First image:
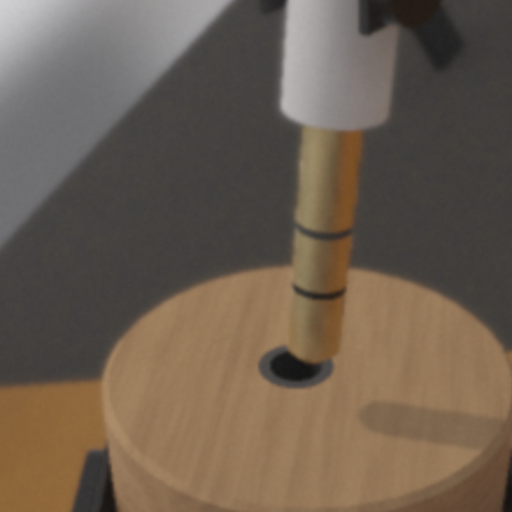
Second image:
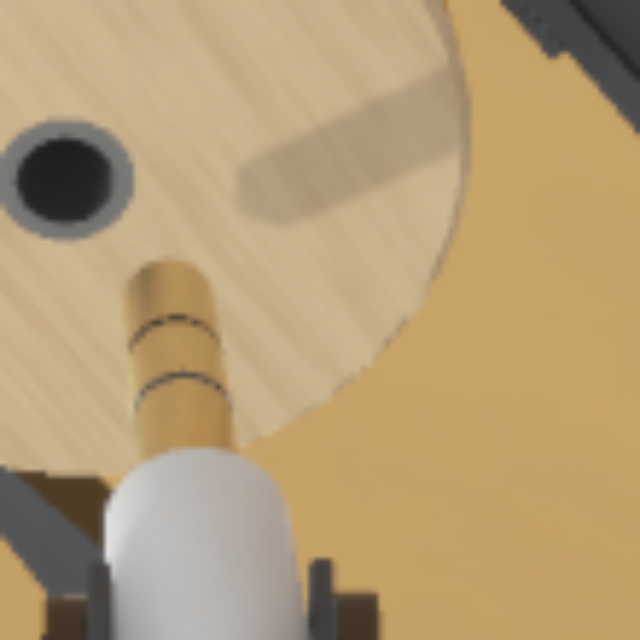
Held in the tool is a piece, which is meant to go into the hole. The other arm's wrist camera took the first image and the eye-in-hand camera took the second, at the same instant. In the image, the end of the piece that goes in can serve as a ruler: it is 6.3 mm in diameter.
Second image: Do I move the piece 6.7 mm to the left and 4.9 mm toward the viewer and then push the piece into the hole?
No. Tilt the piece's back end 5° away from the viewer, pivoting on its tip. Then make that move, and guide it straight in.
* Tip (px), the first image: (313, 352)
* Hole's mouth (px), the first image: (296, 365)
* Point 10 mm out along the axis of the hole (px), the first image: (296, 300)
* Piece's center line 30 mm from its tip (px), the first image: (334, 109)
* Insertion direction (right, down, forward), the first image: [0.01, 0.78, 0.62]
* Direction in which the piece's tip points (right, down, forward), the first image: [-0.06, 0.81, 0.58]
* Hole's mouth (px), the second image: (65, 180)
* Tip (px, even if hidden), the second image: (167, 294)
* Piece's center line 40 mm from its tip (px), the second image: (208, 622)
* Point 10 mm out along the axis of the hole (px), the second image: (67, 255)
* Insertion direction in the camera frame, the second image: [-0.03, -0.60, 0.80]
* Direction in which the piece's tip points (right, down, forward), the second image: [-0.05, -0.53, 0.85]
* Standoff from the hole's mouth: 7.8 mm
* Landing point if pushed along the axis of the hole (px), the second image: (162, 235)
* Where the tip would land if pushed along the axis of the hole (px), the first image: (312, 403)
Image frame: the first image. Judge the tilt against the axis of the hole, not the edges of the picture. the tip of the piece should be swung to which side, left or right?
right
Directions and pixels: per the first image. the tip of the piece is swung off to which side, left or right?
left
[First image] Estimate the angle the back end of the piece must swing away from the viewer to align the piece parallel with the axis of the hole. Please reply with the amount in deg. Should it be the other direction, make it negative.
-3
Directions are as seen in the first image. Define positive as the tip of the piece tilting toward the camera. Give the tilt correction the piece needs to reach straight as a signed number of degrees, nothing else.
-3
